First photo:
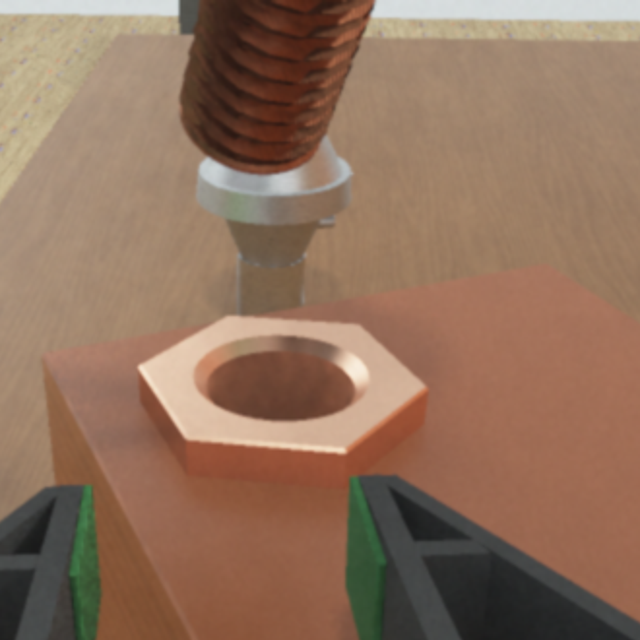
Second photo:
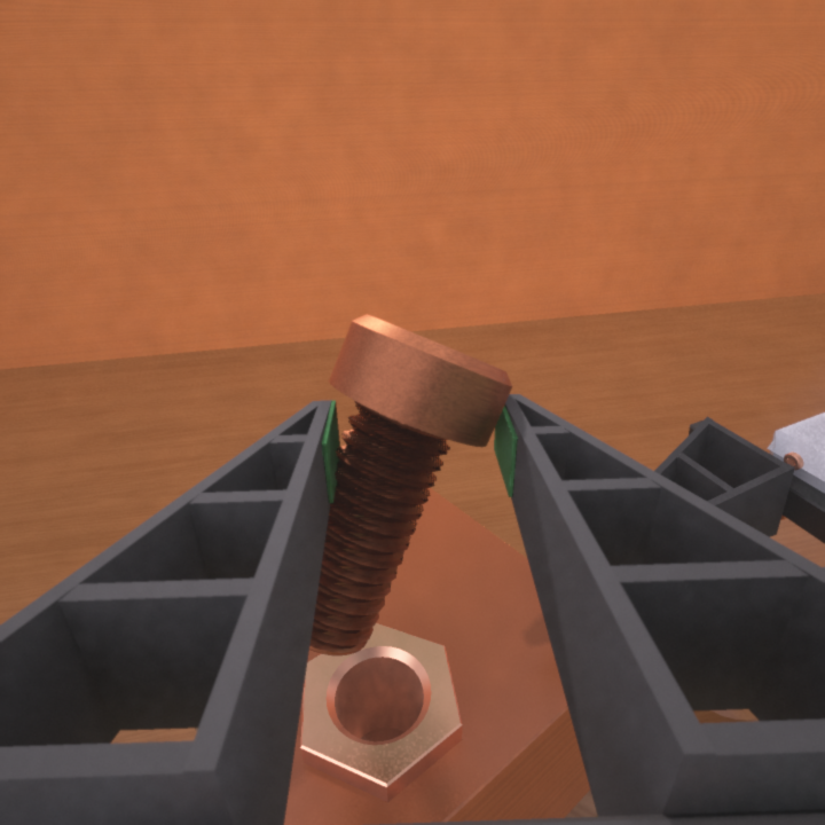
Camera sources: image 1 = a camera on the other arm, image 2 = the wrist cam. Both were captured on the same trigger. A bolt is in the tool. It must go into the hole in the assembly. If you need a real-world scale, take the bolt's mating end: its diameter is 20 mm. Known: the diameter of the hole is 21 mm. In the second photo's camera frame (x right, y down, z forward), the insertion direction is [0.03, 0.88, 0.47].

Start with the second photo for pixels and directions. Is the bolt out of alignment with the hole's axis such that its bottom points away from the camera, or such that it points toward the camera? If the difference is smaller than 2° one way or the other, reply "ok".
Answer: toward

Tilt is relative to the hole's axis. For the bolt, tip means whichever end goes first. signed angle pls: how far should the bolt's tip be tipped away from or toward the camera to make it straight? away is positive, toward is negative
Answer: +15°

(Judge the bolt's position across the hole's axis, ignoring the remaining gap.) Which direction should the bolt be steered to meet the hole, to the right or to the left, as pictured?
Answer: It should be steered to the right.

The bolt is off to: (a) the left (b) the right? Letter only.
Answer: a

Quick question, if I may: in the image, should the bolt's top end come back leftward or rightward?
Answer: It should come back 27° leftward.

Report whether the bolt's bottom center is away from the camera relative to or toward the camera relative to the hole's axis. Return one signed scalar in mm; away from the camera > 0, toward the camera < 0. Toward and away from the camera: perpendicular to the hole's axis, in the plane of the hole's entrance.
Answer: -5.5
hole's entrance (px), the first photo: (280, 375)
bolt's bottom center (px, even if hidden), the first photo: (250, 120)
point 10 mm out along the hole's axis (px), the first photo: (283, 309)
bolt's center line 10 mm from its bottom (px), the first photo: (268, 60)
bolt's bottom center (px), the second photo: (320, 623)
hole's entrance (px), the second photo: (378, 691)
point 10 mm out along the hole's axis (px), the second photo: (376, 663)
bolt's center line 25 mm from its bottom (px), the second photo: (368, 508)
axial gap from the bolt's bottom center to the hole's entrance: 31.8 mm
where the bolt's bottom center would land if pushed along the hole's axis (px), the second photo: (335, 723)
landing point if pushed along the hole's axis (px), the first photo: (246, 339)

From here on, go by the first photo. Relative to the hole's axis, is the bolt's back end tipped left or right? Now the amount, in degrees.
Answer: 12° right
